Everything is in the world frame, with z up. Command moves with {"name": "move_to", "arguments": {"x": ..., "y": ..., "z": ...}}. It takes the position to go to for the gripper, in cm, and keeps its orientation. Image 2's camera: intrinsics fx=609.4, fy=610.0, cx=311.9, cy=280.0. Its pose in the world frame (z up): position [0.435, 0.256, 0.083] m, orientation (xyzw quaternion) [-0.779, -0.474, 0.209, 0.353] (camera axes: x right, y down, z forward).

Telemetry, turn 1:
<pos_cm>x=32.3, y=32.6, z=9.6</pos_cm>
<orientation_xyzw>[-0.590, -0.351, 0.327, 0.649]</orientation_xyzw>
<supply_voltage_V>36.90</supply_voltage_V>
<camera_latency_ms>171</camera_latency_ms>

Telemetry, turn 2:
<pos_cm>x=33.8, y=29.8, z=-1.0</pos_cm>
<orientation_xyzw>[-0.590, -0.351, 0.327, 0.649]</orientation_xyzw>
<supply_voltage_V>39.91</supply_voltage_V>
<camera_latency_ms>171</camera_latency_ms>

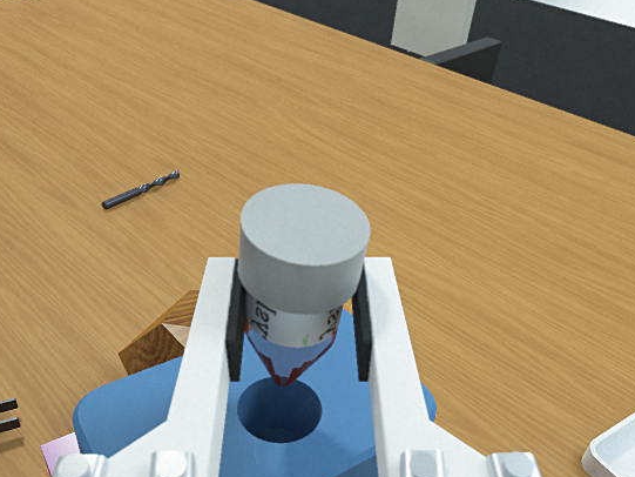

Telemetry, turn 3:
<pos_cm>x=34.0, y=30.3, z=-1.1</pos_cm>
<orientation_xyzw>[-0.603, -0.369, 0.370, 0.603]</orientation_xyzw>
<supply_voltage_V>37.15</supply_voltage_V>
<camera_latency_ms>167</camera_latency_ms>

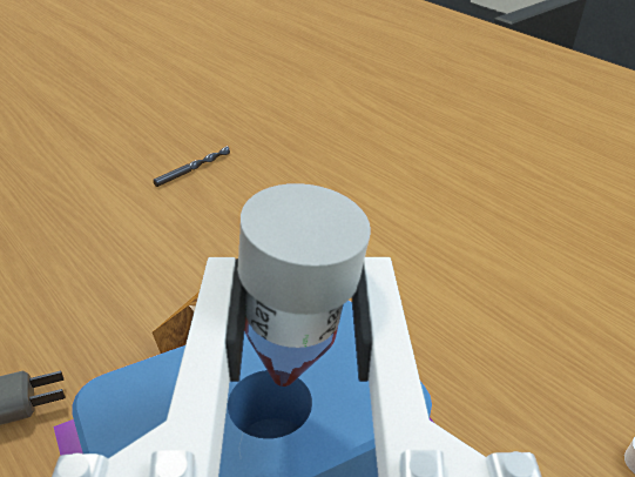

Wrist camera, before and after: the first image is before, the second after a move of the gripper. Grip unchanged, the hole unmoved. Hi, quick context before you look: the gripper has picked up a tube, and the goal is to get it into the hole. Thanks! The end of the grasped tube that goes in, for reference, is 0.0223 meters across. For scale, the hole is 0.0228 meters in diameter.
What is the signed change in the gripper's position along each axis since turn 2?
x=0.2, y=0.5, z=-0.1
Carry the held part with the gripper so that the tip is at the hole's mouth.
{"name": "move_to", "arguments": {"x": 34.0, "y": 29.9, "z": -1.9}}
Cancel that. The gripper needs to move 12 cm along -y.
{"name": "move_to", "arguments": {"x": 34.0, "y": 18.3, "z": -1.1}}
